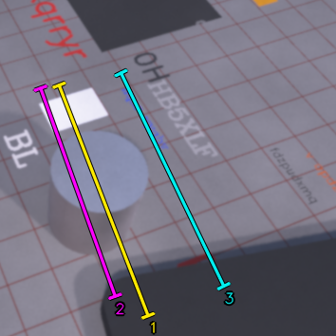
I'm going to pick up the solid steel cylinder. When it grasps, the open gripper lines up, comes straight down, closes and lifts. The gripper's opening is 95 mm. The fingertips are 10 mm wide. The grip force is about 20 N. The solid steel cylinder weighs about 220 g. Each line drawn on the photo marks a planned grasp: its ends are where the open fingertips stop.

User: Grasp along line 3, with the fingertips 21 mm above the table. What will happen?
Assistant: The fingers miss it, and close on air.
